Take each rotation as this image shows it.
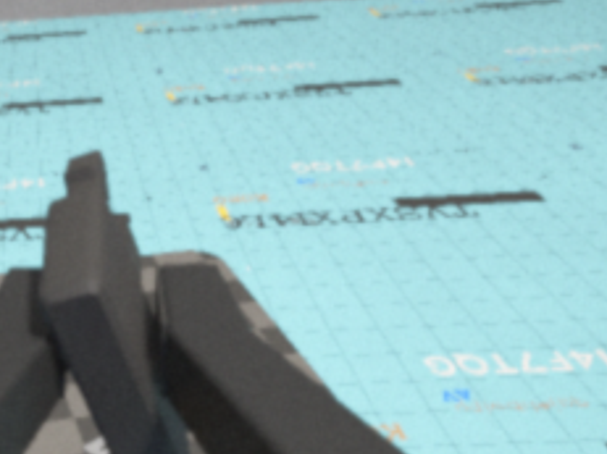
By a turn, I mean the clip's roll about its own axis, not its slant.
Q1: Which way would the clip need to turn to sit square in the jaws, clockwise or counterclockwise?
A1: clockwise
